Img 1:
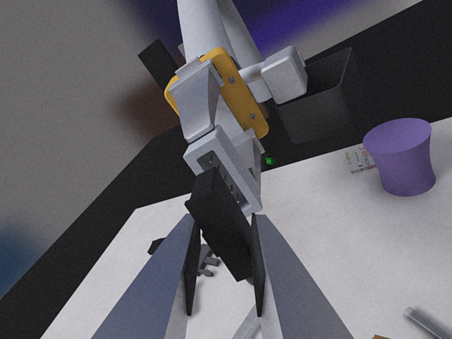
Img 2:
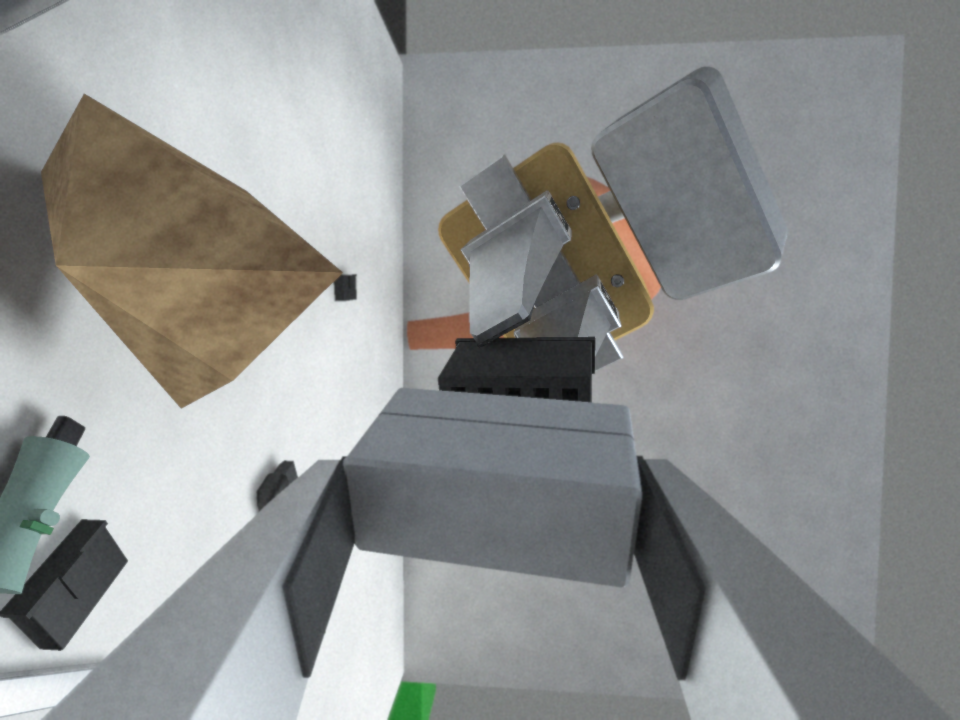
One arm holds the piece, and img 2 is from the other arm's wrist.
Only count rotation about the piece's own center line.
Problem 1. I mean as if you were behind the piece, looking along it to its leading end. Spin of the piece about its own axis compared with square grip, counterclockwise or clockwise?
Counterclockwise

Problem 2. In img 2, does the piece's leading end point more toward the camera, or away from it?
Toward

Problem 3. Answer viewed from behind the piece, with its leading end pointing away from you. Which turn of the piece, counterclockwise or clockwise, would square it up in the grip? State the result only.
Clockwise

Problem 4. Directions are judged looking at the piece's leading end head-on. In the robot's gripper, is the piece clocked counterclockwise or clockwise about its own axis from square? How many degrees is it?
28.5° clockwise
